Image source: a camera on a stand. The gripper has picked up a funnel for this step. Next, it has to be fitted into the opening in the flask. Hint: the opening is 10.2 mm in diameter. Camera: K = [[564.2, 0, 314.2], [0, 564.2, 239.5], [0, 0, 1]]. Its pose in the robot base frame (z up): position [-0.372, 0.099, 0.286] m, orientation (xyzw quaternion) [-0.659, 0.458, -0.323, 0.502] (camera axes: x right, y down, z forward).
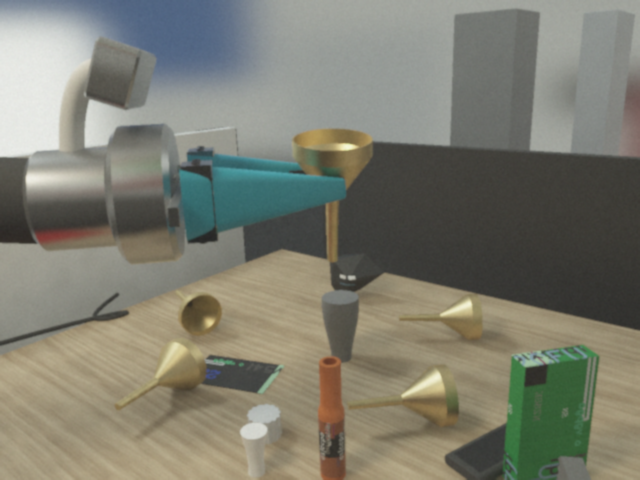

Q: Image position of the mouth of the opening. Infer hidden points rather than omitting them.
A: [329, 361]
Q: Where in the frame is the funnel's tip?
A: [332, 259]
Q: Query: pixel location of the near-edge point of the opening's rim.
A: [329, 365]
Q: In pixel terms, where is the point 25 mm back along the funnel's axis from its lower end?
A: [332, 226]
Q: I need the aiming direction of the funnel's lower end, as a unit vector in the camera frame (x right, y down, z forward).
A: [0.01, 0.90, 0.44]
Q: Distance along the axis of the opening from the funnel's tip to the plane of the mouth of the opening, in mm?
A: 70.0 mm
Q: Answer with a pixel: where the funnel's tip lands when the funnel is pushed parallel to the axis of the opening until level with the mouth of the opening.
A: [334, 353]
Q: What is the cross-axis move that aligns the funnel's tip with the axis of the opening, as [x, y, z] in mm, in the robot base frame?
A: [-12.4, -0.8, 0.0]
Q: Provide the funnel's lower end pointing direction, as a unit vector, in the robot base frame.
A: [0.14, 0.08, -0.99]
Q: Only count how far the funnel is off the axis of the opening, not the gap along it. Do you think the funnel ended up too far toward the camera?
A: No
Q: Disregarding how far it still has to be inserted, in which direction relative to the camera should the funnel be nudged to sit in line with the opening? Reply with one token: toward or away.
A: toward
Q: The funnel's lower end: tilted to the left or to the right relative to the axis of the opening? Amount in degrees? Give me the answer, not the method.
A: 1° left
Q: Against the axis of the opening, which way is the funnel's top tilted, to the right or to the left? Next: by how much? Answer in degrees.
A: 1° right
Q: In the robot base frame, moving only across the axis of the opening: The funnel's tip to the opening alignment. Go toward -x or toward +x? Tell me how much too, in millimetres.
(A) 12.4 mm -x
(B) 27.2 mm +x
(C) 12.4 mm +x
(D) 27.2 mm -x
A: A
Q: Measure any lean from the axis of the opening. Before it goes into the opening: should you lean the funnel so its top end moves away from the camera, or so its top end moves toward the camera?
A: away
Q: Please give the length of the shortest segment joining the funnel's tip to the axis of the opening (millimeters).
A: 12.5
